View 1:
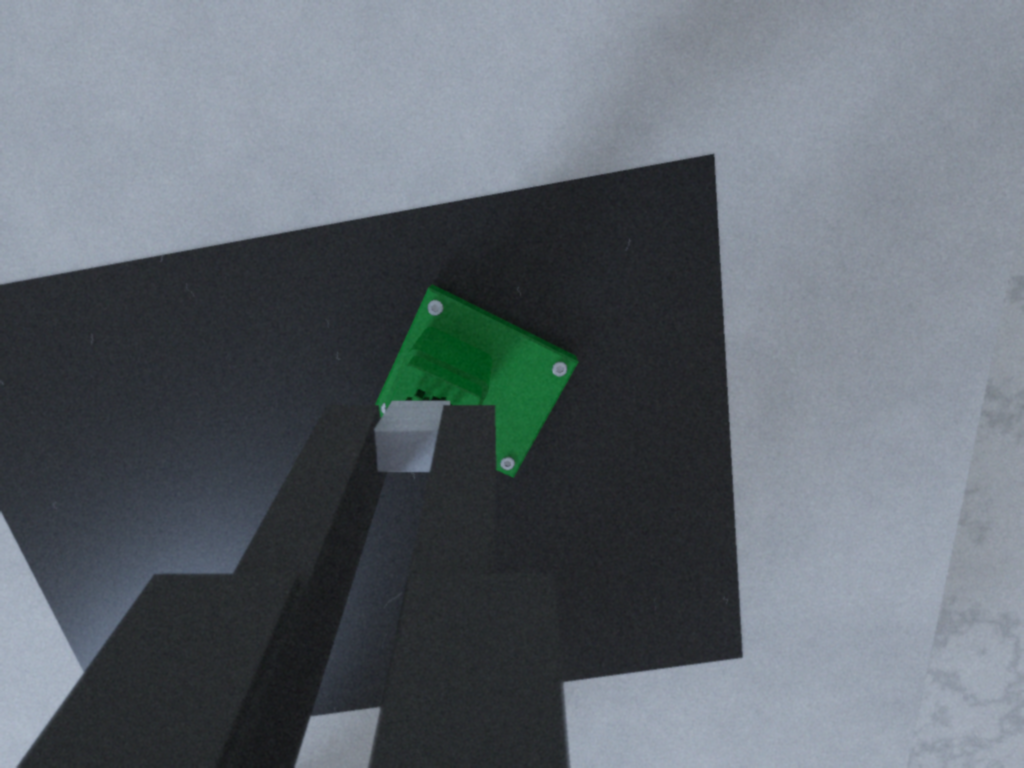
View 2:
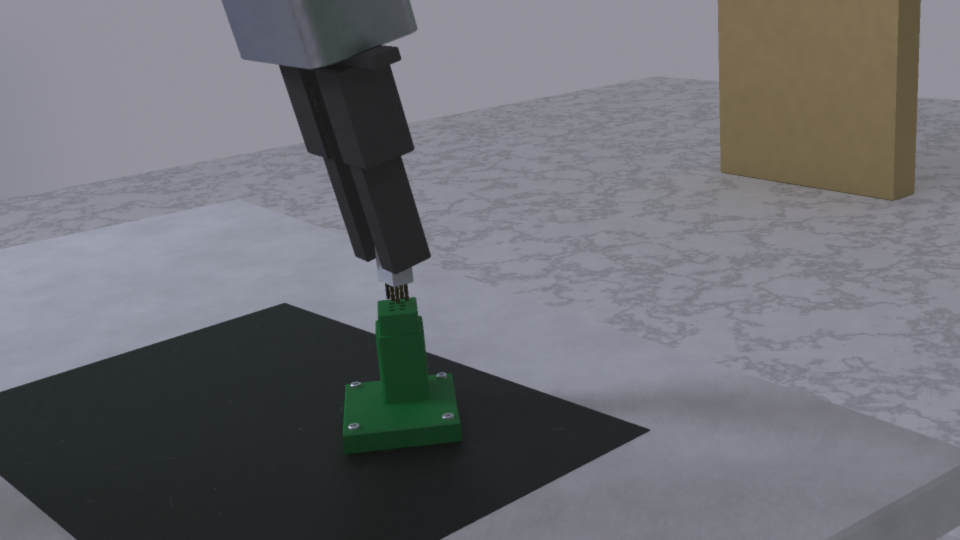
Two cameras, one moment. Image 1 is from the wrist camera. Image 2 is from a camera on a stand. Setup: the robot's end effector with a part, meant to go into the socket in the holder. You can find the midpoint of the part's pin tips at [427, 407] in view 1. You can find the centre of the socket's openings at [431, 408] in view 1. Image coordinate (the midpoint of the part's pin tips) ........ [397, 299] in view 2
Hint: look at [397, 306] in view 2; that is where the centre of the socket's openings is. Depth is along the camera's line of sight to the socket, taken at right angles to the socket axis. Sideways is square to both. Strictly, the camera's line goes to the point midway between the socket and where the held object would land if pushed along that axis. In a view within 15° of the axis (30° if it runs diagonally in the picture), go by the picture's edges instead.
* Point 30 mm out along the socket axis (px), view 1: [415, 448]
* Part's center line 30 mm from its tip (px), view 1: [409, 449]
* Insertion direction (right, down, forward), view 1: [0.00, -0.30, 0.95]
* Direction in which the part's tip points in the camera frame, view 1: [0.00, -0.30, 0.95]
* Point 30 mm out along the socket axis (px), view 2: [391, 248]
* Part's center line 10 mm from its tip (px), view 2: [395, 280]
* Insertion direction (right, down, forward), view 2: [0.08, 0.95, 0.29]
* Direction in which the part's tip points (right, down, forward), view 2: [0.08, 0.95, 0.29]
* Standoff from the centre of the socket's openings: 0.3 cm
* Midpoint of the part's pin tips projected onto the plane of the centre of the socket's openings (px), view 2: [398, 305]
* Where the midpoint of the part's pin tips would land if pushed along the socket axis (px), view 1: [428, 404]
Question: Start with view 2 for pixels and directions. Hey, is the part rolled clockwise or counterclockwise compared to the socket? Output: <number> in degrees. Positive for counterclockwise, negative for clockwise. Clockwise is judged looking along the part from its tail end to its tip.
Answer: 27
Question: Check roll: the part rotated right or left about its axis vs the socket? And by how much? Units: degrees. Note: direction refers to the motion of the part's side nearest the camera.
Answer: Right, 27 degrees
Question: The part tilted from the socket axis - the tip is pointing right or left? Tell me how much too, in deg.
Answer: 0 degrees
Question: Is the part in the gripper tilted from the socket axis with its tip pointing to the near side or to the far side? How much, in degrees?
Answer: 0 degrees
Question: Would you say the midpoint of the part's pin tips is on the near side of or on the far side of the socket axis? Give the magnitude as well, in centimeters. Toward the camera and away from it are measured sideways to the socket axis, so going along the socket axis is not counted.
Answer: Far side, 0.1 cm
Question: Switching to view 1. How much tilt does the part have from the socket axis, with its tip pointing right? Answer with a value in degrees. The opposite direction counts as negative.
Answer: 0
